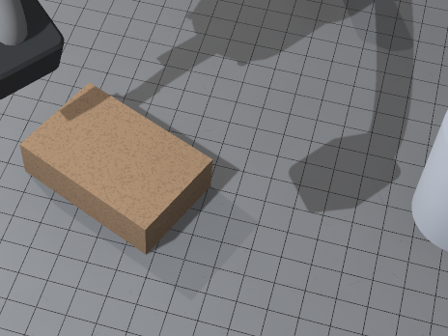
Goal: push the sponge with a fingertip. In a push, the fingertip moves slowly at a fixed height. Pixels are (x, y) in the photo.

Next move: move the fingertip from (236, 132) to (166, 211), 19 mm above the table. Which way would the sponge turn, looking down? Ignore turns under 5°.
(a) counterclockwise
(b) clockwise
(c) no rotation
b
